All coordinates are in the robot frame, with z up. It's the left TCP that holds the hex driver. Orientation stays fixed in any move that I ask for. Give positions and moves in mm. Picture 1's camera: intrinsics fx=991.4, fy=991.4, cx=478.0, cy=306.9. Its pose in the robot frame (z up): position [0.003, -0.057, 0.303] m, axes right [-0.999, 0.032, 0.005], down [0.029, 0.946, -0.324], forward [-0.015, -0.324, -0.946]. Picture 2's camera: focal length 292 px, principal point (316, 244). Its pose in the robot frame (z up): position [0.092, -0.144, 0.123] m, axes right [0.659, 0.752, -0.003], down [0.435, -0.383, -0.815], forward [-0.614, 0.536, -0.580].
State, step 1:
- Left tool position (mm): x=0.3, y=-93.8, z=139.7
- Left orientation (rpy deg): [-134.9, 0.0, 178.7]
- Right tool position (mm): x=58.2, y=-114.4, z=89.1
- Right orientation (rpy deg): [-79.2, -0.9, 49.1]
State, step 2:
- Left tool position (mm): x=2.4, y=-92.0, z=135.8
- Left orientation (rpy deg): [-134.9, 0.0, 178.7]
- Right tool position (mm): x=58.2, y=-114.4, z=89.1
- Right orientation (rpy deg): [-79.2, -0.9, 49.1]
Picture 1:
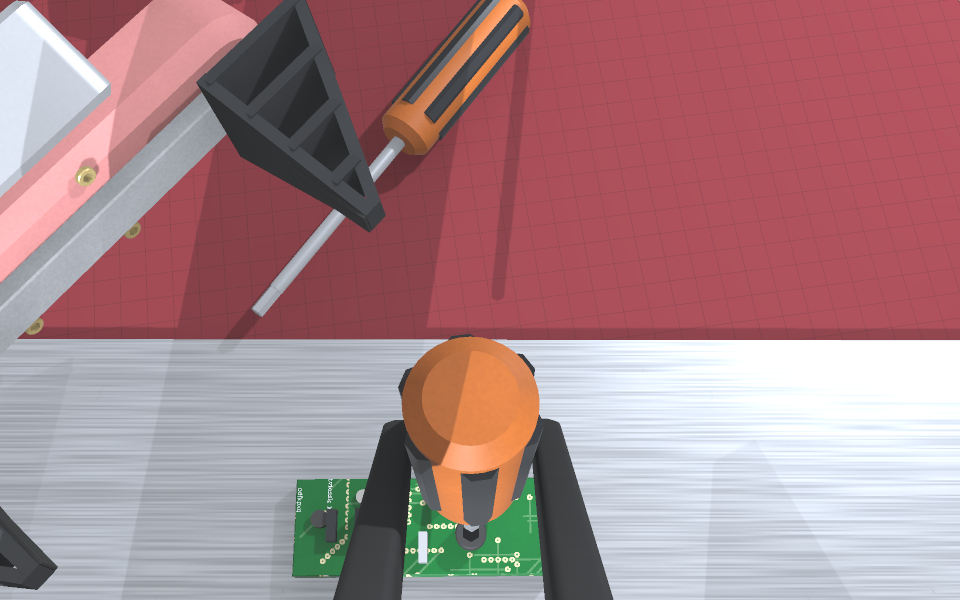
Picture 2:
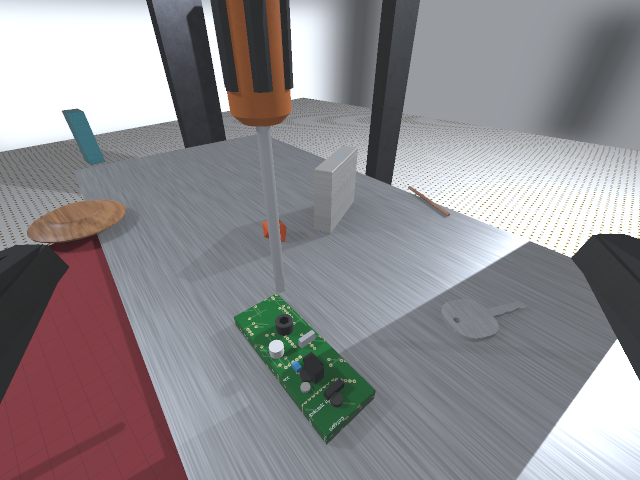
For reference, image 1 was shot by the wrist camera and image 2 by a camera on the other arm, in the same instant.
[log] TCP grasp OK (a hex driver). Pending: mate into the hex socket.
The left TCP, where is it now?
x=2.4, y=-92.0, z=135.8
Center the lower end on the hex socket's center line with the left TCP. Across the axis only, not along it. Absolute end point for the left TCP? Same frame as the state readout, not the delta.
x=2.7, y=-91.9, z=135.8
